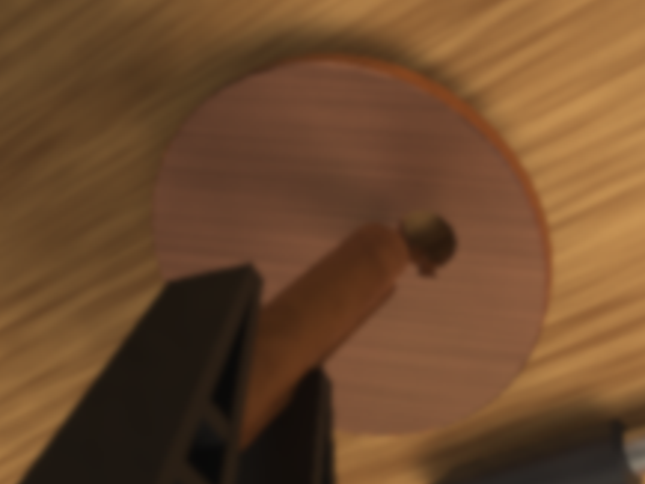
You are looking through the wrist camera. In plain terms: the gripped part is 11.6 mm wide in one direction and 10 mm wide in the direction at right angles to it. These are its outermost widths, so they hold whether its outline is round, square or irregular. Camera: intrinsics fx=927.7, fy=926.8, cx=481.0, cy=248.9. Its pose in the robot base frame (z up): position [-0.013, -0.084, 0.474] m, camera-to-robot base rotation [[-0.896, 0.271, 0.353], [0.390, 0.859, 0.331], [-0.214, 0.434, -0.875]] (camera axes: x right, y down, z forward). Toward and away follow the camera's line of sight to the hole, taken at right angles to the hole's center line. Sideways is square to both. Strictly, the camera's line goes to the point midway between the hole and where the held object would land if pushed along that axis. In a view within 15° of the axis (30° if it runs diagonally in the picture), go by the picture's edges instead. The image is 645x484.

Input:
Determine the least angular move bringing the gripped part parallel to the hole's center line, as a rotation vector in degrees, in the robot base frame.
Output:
[-5, -6, 0]
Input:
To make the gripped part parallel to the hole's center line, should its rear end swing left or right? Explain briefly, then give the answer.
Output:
Tip at (380,251)
30 mm back along its center line: (280,340)
If it were straight, that would be at (308,353)
The difference has a component of 30.0 px left
At about 7.88 px/mm, that's 30.0 / 7.88 = 3.8 mm
Its rear end leans asin(3.8 / 30) = 7° that way, so its tip points right
Answer: Right
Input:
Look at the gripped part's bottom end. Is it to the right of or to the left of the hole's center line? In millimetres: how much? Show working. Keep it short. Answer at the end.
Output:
Tip at (380,251), hole at (425,240)
Gap along the axis ≈ 8.9 mm
Pushed straight in, it lands at (397,227)
Its miss has a component of 30.7 px left
Scale that way ≈ 6.11 px/mm
Offset = 30.7 / 6.11 = 5.0 mm
Answer: 5.0 mm left
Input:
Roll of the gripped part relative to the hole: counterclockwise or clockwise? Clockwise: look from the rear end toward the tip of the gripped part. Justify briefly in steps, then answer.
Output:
Across its tip, its midline runs from (372,220) to (389,280)
Matched to the hole, that would run from (379,220) to (381,280)
So it's rolled about 15° counterclockwise
Answer: Counterclockwise
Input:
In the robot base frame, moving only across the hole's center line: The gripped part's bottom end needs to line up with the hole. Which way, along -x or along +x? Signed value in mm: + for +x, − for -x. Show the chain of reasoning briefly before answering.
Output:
Move right ≈ 5.0 mm, along [-0.57, 0.82, 0.00]
Move to the far side ≈ -0.9 mm, along [0.82, 0.57, 0.00]
x: 5.0 × -0.57 + -0.9 × 0.82 = -3.6 mm
Answer: -3.6
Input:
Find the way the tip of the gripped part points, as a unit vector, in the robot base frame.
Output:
[-0.10, 0.09, -0.99]
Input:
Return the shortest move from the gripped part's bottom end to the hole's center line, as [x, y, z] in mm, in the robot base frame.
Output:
[-3.6, 3.6, 0.0]
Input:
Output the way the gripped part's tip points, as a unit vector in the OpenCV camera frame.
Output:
[0.33, -0.38, 0.86]
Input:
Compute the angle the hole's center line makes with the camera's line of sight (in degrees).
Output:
30
